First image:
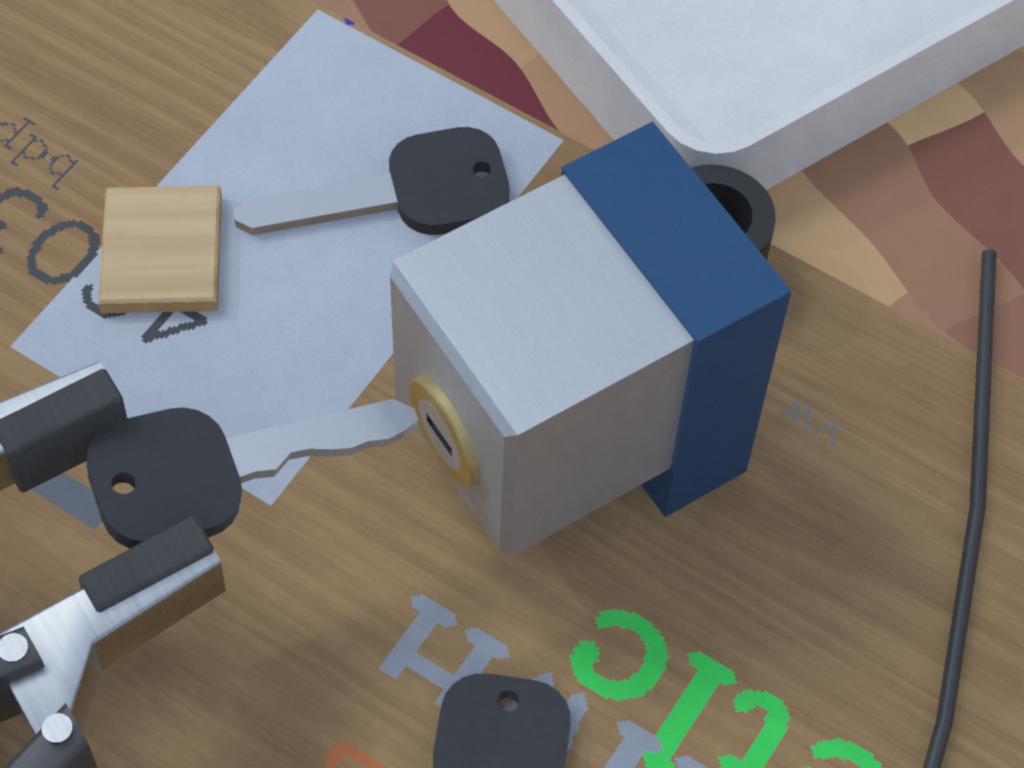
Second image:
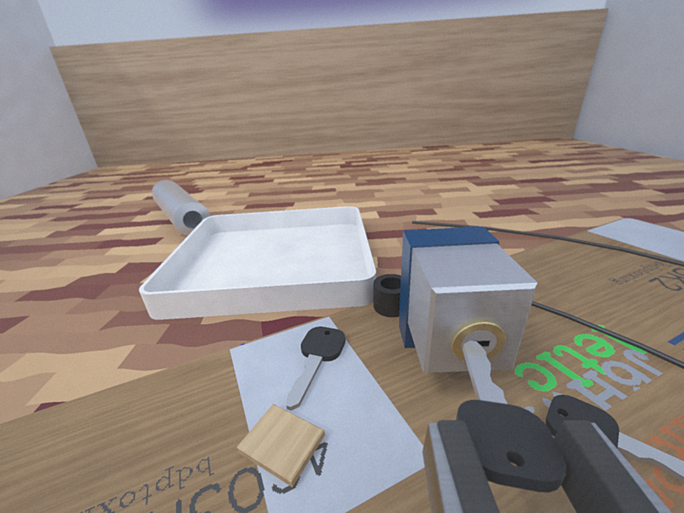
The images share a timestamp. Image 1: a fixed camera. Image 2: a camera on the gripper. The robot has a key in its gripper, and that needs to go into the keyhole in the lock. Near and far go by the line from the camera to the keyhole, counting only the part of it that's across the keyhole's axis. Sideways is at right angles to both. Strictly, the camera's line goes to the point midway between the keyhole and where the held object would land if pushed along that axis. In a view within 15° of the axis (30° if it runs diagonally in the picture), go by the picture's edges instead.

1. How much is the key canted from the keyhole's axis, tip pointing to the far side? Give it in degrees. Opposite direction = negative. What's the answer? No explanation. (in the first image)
4
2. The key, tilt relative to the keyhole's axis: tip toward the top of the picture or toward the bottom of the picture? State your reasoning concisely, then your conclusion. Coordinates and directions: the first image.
Tip at [415, 417]
50 mm back along its center line: [132, 486]
If it were straight, that would be at [156, 554]
The difference has a component of 71.1 px toward the top of the picture
At about 6.05 px/mm, that's 71.1 / 6.05 = 11.8 mm
Its rear end leans asin(11.8 / 50) = 14° that way, so its tip points toward the bottom of the picture
=> down
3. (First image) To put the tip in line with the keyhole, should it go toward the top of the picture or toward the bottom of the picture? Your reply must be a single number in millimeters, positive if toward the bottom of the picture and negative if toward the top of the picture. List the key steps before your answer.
Tip at [415, 417], keyhole at [439, 434]
Gap along the axis ≈ 2.5 mm
Pushed straight in, it lands at [427, 411]
Its miss has a component of 26.5 px toward the top of the picture
Scale that way ≈ 5.78 px/mm
Offset = 26.5 / 5.78 = 4.6 mm
=> 4.6
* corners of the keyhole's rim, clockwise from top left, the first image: [426, 412], [452, 448], [452, 457], [426, 421]
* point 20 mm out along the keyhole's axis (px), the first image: [338, 488]
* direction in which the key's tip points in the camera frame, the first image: [0.92, -0.22, 0.34]
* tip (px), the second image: [472, 343]
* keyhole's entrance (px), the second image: [478, 343]
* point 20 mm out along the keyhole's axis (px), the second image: [501, 384]
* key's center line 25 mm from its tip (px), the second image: [487, 388]
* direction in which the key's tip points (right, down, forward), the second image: [0.19, -0.33, 0.92]
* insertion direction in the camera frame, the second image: [0.00, -0.48, 0.88]
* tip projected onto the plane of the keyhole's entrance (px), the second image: [469, 339]
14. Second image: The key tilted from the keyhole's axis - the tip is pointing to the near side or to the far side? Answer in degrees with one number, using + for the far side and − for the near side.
13
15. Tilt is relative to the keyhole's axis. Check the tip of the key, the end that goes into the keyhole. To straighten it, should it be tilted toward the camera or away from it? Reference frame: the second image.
Toward the camera
